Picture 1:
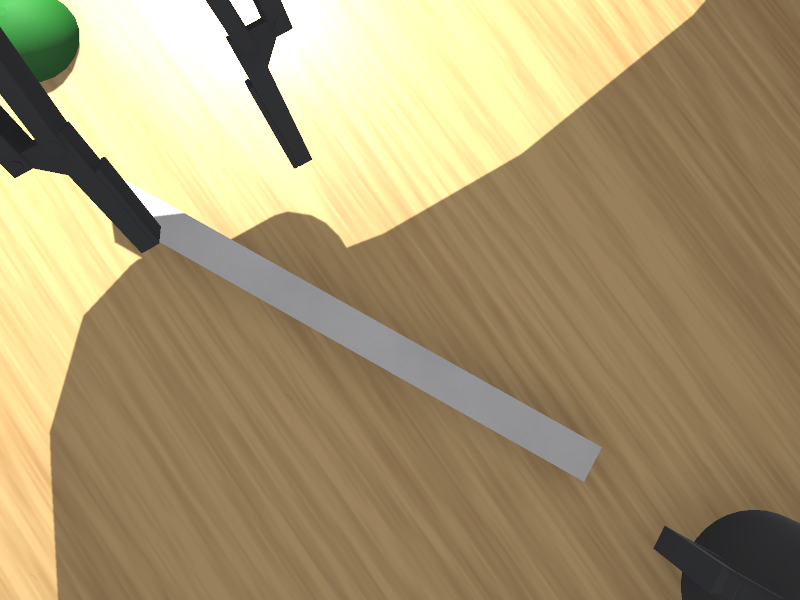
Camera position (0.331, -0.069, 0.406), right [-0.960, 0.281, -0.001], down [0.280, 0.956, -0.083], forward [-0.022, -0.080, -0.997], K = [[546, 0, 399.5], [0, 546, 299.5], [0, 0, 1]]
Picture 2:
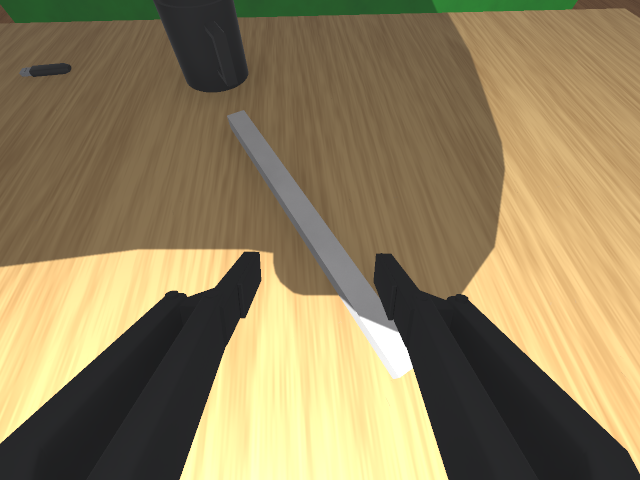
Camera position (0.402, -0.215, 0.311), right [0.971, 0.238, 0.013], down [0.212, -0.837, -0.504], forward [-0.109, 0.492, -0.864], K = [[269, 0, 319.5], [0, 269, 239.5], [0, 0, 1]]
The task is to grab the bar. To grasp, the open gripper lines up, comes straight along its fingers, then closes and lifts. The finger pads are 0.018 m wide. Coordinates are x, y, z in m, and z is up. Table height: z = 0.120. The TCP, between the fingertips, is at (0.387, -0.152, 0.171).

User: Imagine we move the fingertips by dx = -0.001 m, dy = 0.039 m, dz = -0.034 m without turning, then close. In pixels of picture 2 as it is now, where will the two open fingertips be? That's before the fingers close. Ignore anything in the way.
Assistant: (285, 239) and (371, 240)

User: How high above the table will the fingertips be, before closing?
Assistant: 0.016 m

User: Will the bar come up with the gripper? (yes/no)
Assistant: no
